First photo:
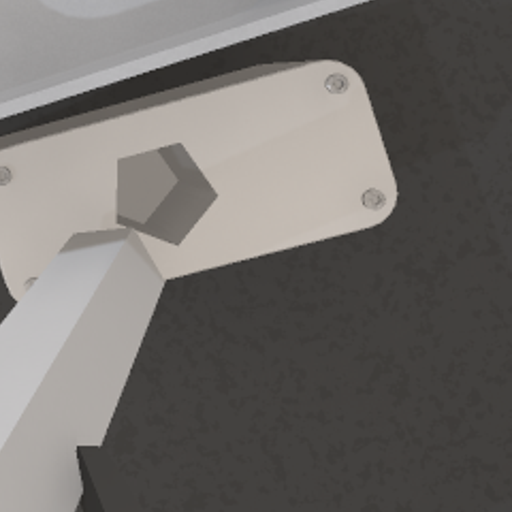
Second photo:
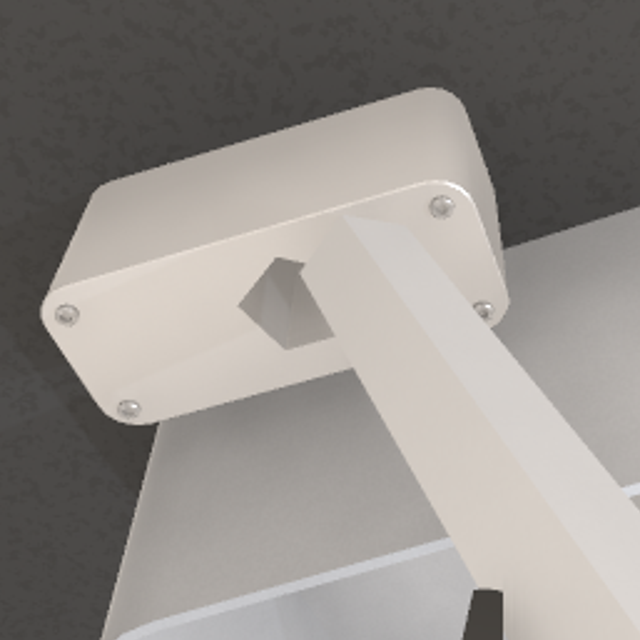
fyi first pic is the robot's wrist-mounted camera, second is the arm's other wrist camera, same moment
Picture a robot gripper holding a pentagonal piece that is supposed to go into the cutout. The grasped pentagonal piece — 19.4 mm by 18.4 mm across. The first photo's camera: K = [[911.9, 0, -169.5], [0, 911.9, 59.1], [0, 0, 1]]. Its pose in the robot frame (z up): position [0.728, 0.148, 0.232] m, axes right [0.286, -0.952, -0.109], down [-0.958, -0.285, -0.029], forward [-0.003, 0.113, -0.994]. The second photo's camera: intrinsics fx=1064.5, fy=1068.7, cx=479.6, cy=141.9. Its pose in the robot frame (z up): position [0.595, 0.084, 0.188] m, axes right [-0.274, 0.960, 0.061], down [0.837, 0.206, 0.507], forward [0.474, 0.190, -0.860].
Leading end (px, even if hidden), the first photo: (112, 268)
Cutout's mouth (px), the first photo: (161, 193)
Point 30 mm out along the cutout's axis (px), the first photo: (204, 213)
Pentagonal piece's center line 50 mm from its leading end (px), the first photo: (56, 365)
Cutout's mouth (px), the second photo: (300, 304)
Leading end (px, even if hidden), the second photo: (356, 261)
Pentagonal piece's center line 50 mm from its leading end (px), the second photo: (474, 433)
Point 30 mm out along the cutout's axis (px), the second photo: (284, 426)
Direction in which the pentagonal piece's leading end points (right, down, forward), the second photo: [-0.40, -0.35, 0.84]
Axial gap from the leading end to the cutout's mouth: 7 mm
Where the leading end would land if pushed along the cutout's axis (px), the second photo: (358, 236)
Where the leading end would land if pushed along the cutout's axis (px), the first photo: (106, 261)
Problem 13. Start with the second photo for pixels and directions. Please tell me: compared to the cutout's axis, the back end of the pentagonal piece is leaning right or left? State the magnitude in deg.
Right, 19°
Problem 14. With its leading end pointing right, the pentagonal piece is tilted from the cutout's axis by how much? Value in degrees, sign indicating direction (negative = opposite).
-19
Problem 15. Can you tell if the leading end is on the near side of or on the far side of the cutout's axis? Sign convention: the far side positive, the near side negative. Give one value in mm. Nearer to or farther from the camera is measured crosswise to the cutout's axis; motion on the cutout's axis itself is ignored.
-16
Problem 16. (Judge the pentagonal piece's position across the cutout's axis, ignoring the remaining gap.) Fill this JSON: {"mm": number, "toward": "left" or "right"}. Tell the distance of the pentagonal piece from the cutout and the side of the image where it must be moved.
{"mm": 9, "toward": "left"}
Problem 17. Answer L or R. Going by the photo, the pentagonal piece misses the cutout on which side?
R
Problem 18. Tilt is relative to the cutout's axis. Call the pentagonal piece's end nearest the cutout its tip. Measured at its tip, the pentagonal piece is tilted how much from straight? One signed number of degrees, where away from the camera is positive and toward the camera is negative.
+11°
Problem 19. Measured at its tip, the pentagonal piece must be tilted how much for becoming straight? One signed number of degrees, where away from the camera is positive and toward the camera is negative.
-11°
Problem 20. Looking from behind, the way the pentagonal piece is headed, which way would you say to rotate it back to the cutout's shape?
Counterclockwise.
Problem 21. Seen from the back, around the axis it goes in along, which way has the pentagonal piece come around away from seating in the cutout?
Clockwise
